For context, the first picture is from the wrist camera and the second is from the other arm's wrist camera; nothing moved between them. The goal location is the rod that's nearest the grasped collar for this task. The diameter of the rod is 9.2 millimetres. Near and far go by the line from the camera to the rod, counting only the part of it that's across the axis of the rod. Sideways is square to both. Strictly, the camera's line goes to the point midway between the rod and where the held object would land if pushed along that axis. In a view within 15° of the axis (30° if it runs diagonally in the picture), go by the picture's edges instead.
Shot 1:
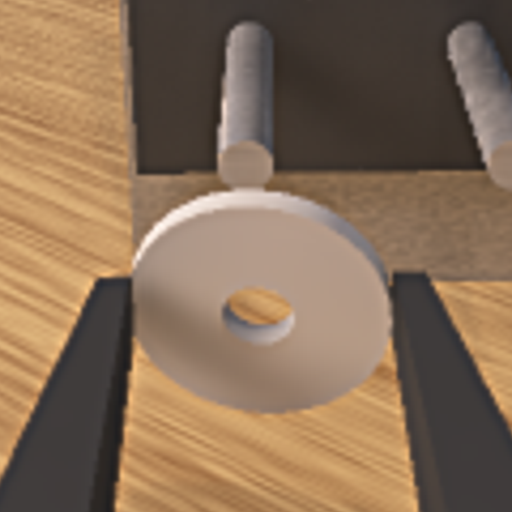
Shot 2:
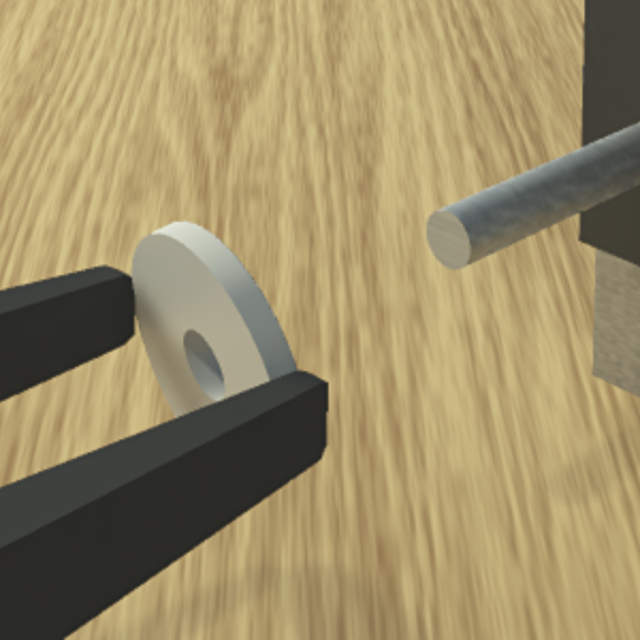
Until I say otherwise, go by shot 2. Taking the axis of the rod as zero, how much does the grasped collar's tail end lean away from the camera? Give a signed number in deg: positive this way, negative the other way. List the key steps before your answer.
If it were straight, the grasped collar would be seen about 58° from end-on
It's seen about 68° from end-on
Its tail end leans 68 - 58 = 10° further from the camera, so its leading end points nearer to the camera
=> +10
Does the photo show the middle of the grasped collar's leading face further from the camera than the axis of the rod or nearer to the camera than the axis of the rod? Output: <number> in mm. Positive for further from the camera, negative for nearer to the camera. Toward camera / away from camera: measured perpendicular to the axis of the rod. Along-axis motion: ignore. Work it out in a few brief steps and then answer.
Shot 2: leading end at (230, 351), rod at (447, 239)
Shot 1: leading end at (261, 297), rod at (245, 166)
Let g be the gap along the axis, d the offset away from shot 2's camera, and s the offset downward in shot 2
s ≈ 1.5 mm
In shot 2 it looks 31.5 mm out along the axis: 0.77 g + 0.64 d = 31.5
In shot 1 it looks 2.8 mm across the axis (right is positive): -0.79 d + 0.61 s = 2.8
Solving: g = 42.9 mm, d = -2.4 mm
=> -2.4
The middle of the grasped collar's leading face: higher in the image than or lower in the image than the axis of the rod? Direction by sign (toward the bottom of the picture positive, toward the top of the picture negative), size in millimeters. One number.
+1.5
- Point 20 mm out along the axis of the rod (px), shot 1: (243, 222)
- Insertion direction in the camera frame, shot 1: [-0.04, -0.53, 0.85]
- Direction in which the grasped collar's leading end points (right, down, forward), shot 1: [0.08, -0.64, 0.76]
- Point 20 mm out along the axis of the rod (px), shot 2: (347, 285)
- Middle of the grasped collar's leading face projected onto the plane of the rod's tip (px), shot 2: (461, 245)
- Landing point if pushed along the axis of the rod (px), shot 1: (262, 165)
